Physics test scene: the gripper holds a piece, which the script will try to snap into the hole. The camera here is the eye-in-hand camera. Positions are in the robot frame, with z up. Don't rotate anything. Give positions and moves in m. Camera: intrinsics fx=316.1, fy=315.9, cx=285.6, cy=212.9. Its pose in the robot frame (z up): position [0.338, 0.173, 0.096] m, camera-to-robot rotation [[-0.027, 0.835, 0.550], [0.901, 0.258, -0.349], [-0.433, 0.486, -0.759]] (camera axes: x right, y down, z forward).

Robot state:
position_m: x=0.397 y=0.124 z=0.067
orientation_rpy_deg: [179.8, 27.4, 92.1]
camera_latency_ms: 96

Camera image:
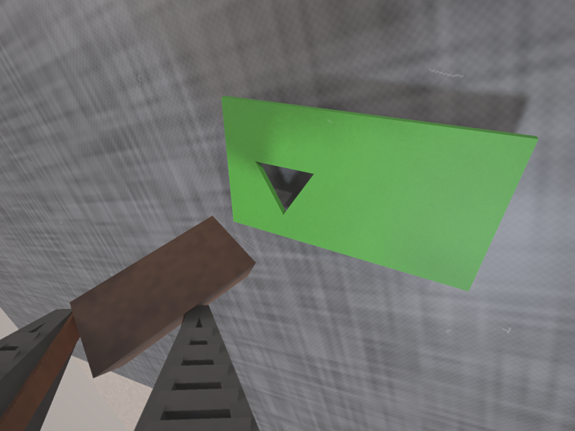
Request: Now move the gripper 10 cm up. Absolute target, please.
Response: x=0.397 y=0.124 z=0.167
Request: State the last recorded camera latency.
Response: 96 ms
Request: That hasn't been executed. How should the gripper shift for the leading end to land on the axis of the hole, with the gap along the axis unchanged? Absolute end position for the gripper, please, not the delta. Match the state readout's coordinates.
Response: x=0.393 y=0.121 z=0.067
